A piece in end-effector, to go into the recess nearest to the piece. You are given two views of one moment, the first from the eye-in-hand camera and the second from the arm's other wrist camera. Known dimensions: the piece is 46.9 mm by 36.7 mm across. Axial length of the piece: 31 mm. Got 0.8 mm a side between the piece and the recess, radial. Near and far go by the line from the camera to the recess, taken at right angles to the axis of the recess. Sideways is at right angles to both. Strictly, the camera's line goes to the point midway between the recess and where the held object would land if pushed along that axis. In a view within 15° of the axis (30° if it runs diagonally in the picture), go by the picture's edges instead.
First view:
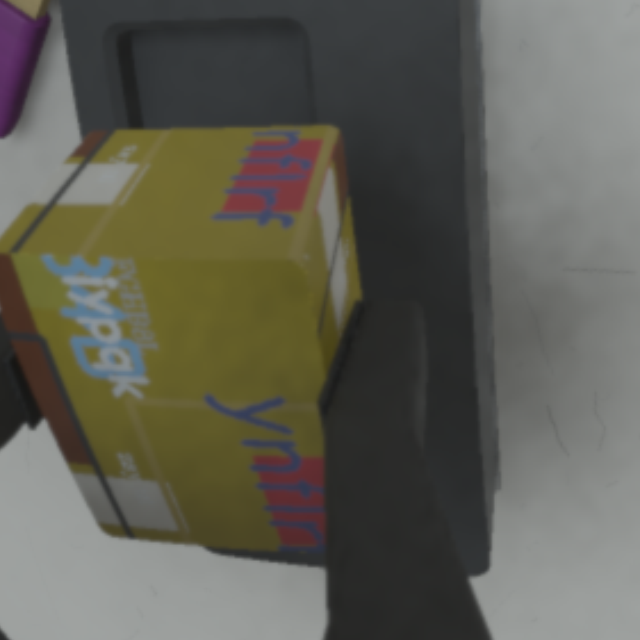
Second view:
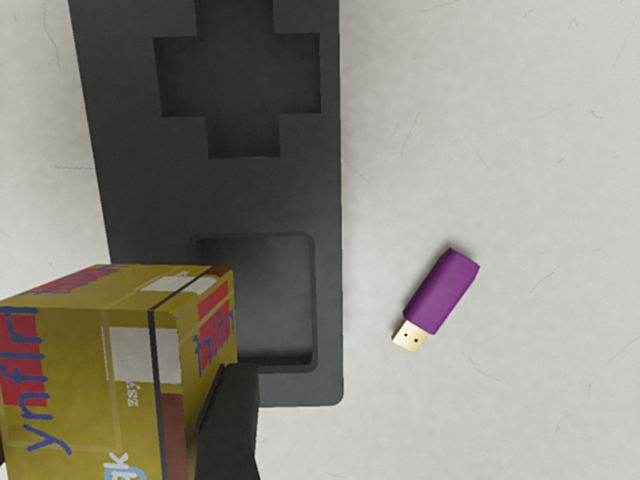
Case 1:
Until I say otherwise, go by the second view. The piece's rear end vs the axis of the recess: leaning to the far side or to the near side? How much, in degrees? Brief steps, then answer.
If it were straight, the piece would be seen about 36° from end-on
It's seen about 36° from end-on
Its rear end leans 36 - 36 = 0°
=> 0°

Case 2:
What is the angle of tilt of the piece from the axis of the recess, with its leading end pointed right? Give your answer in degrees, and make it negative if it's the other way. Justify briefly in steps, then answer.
Leading end at (167, 353)
30 mm back along its center line: (92, 426)
If it were straight, that would be at (110, 437)
The difference has a component of 21.5 px left
At about 5.5 px/mm, that's 21.5 / 5.5 = 3.9 mm
Its rear end leans asin(3.9 / 30) = 7° that way, so its leading end points right
=> 7
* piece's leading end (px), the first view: (234, 276)
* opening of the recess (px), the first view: (215, 156)
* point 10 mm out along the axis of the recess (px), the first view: (195, 177)
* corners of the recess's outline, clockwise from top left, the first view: (109, 33), (298, 27), (325, 273), (150, 264)
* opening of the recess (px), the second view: (255, 306)
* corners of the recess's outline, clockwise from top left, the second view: (192, 240), (308, 237), (312, 367), (206, 370)
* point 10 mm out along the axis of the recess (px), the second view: (250, 319)
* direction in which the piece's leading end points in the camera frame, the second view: [0.11, -0.18, 0.98]
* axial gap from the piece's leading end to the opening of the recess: 36.6 mm
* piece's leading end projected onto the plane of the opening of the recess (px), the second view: (205, 297)
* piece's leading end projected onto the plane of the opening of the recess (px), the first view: (300, 176)
